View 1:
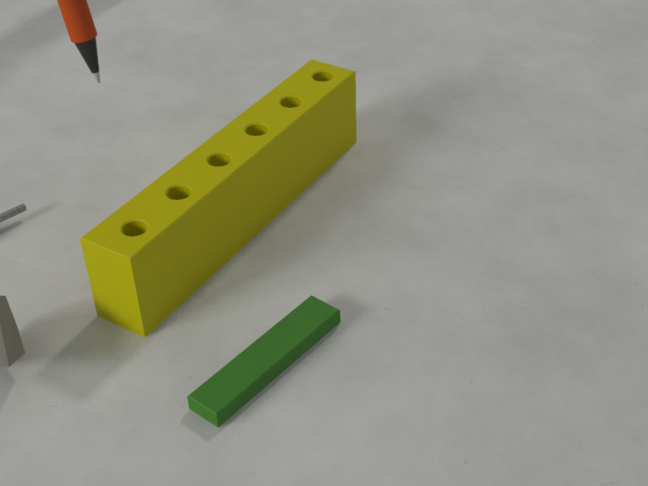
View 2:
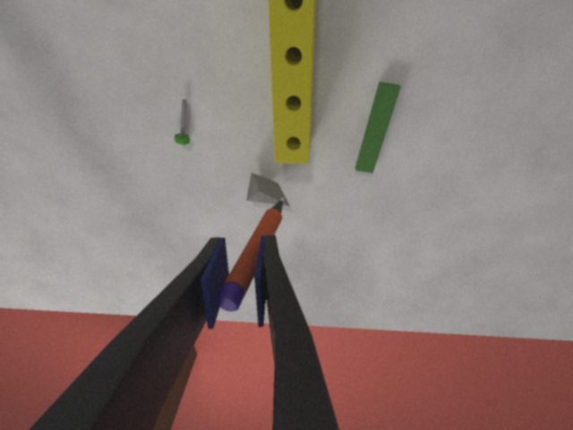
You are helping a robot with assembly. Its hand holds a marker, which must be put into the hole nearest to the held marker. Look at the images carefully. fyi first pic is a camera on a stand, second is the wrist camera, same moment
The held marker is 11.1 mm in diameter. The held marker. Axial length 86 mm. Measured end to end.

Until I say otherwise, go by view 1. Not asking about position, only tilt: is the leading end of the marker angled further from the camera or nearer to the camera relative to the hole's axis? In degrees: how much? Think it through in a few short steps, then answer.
Leading end at [99, 82]
30 mm back along its center line: [76, 14]
If it were straight, that would be at [86, 16]
The difference has a component of 4.1 px further from the camera
At about 1.06 px/mm, that's 4.1 / 1.06 = 3.9 mm
Its rear end leans asin(3.9 / 30) = 7° that way, so its leading end points nearer to the camera
Final answer: nearer, 7°
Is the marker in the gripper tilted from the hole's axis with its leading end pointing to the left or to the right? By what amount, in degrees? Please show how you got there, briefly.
Leading end at [99, 82]
30 mm back along its center line: [76, 14]
If it were straight, that would be at [86, 16]
The difference has a component of 9.4 px to the left
At about 2.54 px/mm, that's 9.4 / 2.54 = 3.7 mm
Its rear end leans asin(3.7 / 30) = 7° that way, so its leading end points to the right
Final answer: right, 7°
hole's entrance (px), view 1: [134, 227]
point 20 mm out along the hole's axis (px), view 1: [128, 192]
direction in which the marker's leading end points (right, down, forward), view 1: [0.18, 0.83, 0.53]
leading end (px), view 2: [283, 198]
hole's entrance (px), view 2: [293, 143]
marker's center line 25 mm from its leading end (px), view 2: [271, 220]
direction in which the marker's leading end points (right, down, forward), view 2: [0.27, -0.57, 0.77]
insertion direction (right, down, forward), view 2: [0.10, -0.59, 0.80]
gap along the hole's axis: 78.9 mm
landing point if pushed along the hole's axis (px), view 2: [292, 148]
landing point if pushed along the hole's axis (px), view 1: [127, 231]
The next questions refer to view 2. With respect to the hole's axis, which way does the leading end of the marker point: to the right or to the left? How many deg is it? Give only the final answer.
right, 10°
